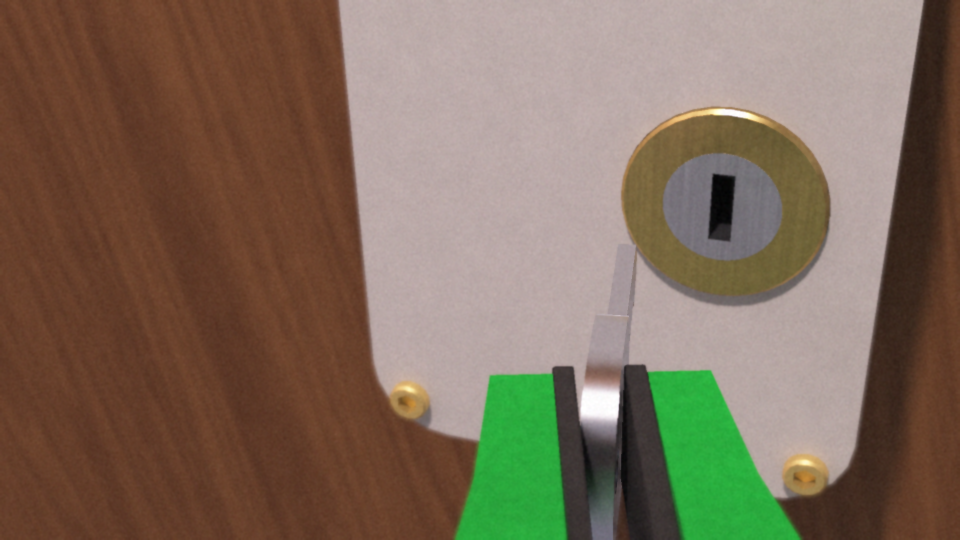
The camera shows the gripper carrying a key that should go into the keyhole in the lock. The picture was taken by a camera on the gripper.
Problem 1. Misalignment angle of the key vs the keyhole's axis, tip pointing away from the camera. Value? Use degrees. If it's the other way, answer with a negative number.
+3.5
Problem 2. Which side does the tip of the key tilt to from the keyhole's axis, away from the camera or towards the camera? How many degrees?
Away, 3.5°
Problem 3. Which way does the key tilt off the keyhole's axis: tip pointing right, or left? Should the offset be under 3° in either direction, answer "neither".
Left
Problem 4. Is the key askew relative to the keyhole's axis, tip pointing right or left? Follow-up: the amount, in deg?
Left, 9.2°
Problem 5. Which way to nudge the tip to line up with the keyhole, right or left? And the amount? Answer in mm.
Right, 7.0 mm
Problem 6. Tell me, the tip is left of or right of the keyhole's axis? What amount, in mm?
Left, 7.0 mm
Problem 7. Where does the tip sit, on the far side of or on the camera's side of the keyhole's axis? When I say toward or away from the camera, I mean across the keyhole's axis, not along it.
Far side
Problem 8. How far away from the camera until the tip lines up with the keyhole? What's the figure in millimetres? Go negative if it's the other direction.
-3.1
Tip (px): (628, 262)
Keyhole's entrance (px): (721, 207)
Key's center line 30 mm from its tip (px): (605, 430)
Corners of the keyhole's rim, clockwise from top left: (712, 173), (735, 175), (730, 241), (708, 238)
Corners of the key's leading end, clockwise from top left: (619, 252), (637, 253), (636, 272), (619, 271)
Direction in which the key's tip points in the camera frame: [0.17, -0.49, 0.85]
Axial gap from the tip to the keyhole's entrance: 14.1 mm
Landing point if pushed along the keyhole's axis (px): (656, 205)
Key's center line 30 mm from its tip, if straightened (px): (547, 424)
